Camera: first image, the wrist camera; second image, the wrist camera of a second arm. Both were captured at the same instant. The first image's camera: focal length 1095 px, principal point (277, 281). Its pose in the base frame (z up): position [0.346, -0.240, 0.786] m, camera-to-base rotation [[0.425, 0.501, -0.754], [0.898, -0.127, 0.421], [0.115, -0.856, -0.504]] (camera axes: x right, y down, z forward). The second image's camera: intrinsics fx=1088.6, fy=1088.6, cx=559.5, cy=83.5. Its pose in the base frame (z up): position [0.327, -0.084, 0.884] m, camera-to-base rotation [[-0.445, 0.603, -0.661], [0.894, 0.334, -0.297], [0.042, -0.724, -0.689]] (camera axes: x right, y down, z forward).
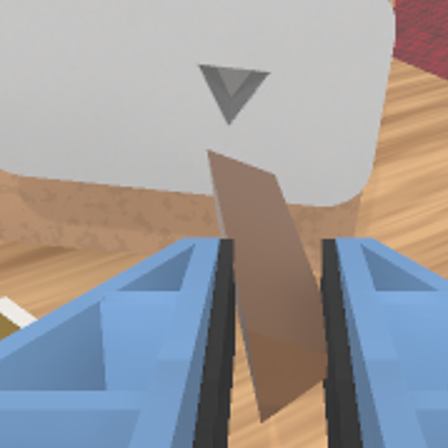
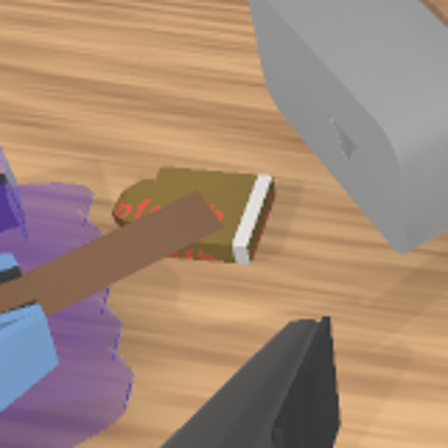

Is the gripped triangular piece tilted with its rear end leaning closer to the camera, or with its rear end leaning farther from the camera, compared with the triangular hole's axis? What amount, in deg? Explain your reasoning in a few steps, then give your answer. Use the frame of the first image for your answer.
Tip at (233, 180)
30 mm back along its center line: (261, 285)
If it were straight, that would be at (221, 316)
The difference has a component of 32.3 px closer to the camera
At about 9.07 px/mm, that's 32.3 / 9.07 = 3.6 mm
Its rear end leans asin(3.6 / 30) = 7° that way, so its tip points farther from the camera
Final answer: Closer, 7°
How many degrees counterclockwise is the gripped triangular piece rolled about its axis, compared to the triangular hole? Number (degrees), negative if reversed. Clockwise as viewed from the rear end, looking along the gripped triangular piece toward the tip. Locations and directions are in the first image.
-17
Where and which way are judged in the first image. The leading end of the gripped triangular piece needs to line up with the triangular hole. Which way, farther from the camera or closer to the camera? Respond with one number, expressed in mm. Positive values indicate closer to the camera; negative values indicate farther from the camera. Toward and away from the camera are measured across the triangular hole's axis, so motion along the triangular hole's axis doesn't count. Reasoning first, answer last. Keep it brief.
The first image: tip at (233, 180), triangular hole at (232, 88)
The second image: tip at (209, 215), triangular hole at (343, 140)
Let g be the gap along the axis, d the offset away from the first image's camera, and s the offset to the right in the first image
s ≈ 1.2 mm
In the first image it looks 10.7 mm out along the axis: 0.35 g + 0.94 d - 0.01 s = 10.7
In the second image it looks 26.8 mm out along the axis: 0.96 g + 0.21 d - 0.19 s = 26.8
Solving: g = 27.9 mm, d = 1.0 mm
Final answer: 1.0
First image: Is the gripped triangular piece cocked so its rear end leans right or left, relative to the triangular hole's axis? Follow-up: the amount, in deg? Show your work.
Tip at (233, 180)
30 mm back along its center line: (261, 285)
If it were straight, that would be at (221, 316)
The difference has a component of 36.5 px right
At about 10.7 px/mm, that's 36.5 / 10.7 = 3.4 mm
Its rear end leans asin(3.4 / 30) = 7° that way, so its tip points left
Final answer: Right, 7°
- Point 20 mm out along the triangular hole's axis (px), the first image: (226, 145)
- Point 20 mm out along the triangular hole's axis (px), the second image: (247, 187)
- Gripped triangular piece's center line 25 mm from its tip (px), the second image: (73, 283)
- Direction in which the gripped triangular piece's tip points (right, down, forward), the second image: [0.70, -0.37, 0.61]
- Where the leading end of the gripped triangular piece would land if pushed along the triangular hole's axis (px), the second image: (347, 147)
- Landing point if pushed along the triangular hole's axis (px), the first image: (240, 95)
